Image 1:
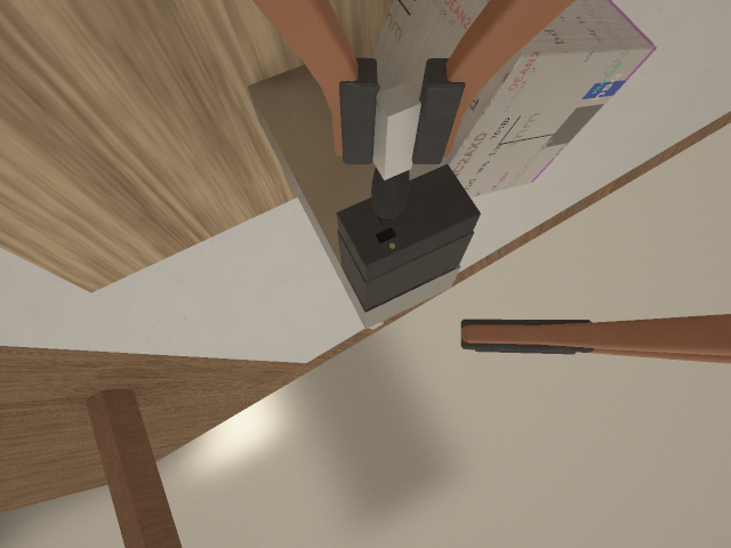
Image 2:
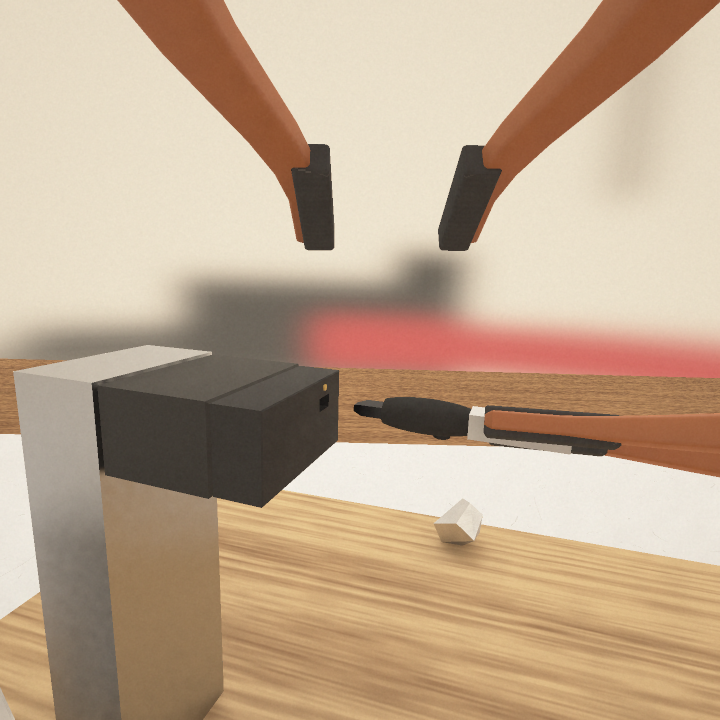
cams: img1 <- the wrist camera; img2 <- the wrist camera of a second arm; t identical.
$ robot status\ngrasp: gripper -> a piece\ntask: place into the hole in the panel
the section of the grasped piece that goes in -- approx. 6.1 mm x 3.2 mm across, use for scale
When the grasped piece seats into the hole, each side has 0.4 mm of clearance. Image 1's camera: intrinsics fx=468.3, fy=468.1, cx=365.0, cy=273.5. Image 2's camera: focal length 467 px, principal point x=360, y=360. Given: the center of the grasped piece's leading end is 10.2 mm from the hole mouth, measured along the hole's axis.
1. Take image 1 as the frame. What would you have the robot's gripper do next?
It's lined up and straight, so slide it straight in.
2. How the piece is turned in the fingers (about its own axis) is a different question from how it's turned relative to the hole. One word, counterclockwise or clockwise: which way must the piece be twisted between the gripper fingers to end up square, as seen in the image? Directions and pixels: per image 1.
clockwise
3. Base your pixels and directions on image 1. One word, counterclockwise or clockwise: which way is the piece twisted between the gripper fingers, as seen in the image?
counterclockwise
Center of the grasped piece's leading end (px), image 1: x=387, y=222
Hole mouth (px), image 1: x=385, y=235
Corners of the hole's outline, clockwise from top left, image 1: x=374, y=234, x=391, y=226, x=397, y=235, x=379, y=243
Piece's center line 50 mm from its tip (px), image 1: x=395, y=124
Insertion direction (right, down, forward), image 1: [0.01, 0.37, 0.93]
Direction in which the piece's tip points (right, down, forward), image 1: [0.01, 0.37, 0.93]
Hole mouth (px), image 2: x=324, y=402
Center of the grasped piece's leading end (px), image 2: x=355, y=406
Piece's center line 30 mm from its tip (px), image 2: x=458, y=420
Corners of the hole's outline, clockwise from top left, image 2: x=319, y=399, x=328, y=393, x=328, y=406, x=319, y=412
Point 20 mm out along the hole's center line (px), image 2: x=387, y=411
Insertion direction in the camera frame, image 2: [-0.94, -0.09, 0.33]
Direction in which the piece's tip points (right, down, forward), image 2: [-0.94, -0.10, 0.33]
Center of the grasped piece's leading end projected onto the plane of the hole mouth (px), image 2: x=324, y=402
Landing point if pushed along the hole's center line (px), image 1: x=386, y=235
